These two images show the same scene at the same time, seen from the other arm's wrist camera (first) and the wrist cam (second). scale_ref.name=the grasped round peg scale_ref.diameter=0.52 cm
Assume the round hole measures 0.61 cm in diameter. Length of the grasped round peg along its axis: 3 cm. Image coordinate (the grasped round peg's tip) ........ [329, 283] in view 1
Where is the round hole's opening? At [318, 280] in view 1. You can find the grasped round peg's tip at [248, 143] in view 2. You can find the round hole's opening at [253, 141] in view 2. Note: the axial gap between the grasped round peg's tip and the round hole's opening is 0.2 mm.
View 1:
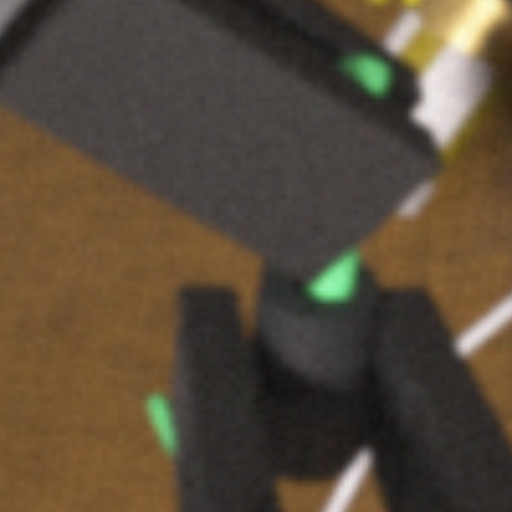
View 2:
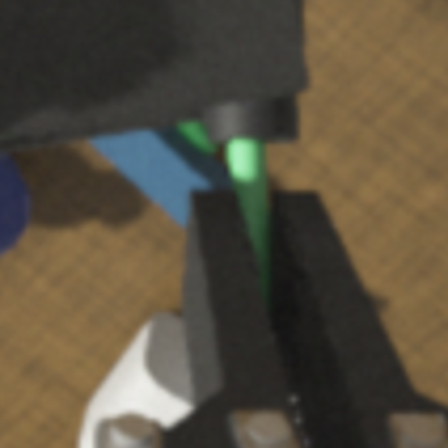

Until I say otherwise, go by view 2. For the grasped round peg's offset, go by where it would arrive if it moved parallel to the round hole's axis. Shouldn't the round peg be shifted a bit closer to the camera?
Yes
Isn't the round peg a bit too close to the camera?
No
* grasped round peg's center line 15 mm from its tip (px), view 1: [345, 181]
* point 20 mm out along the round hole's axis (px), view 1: [338, 142]
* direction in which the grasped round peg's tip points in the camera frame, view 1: [-0.01, 0.85, 0.52]
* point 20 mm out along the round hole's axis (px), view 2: [258, 276]
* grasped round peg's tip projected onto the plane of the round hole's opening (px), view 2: [248, 141]
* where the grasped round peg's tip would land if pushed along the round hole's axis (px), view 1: [329, 284]
